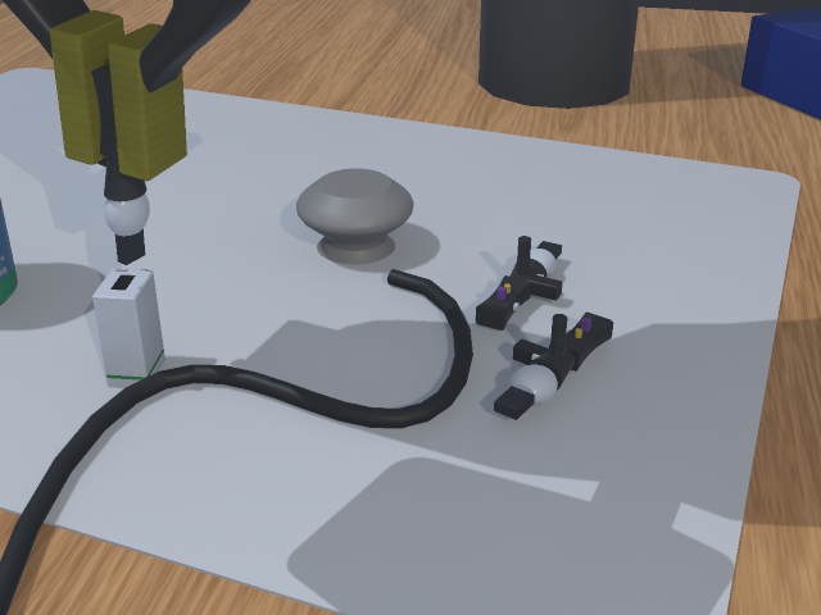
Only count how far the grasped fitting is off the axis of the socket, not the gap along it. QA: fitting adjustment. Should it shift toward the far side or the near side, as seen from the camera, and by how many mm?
Far side, 1.9 mm

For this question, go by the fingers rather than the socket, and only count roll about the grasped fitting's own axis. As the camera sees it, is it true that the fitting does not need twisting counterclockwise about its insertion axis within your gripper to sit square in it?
No

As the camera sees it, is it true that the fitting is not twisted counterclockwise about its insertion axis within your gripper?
Yes

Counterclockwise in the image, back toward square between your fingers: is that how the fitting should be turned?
Yes

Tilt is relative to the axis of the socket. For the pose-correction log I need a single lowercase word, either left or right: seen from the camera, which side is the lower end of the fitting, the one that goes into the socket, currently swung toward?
left

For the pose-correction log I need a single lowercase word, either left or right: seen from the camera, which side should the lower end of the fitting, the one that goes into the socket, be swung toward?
right

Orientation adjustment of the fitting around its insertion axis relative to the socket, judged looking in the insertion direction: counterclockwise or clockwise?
counterclockwise

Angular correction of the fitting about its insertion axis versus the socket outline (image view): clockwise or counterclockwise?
counterclockwise

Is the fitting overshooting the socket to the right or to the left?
right

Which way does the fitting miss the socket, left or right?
right

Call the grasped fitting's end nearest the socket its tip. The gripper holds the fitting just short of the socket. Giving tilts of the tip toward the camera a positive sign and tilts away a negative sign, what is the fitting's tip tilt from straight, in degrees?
-5°
